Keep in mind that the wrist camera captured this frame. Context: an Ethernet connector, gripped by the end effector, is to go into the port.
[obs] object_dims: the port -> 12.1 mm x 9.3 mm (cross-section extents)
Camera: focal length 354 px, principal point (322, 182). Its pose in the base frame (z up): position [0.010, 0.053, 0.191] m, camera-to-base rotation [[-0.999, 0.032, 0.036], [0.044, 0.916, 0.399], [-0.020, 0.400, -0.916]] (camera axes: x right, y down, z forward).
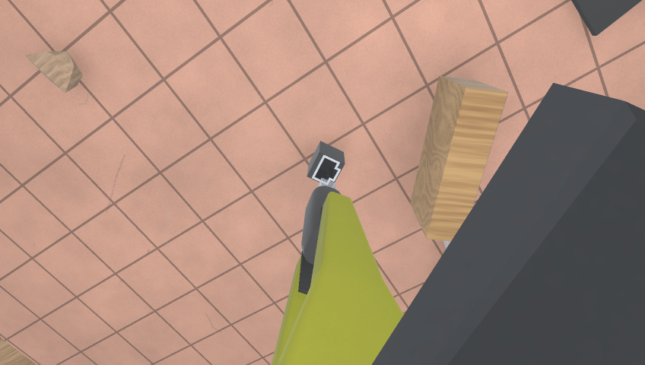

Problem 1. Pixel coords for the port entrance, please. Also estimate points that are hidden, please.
(325, 170)

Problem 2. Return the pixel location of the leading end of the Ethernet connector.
(323, 191)

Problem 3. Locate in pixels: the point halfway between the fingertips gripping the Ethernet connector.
(322, 233)

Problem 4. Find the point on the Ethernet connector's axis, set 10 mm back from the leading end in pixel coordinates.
(323, 200)

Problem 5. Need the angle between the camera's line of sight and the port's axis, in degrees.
22

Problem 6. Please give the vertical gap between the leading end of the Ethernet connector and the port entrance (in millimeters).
27.3

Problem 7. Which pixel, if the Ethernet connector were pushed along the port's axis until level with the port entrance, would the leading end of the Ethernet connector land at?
(324, 169)

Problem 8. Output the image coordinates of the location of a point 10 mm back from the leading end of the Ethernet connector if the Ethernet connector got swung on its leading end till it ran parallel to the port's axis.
(323, 201)

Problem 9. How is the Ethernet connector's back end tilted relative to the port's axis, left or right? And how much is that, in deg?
1° right

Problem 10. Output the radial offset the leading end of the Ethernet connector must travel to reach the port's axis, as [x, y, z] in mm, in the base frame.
[-0.6, 0.7, 0.0]

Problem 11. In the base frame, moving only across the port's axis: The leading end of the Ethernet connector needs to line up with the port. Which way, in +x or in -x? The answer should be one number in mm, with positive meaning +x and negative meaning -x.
-0.6

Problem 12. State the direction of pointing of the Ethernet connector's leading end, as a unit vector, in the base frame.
[0.02, 0.04, -1.00]
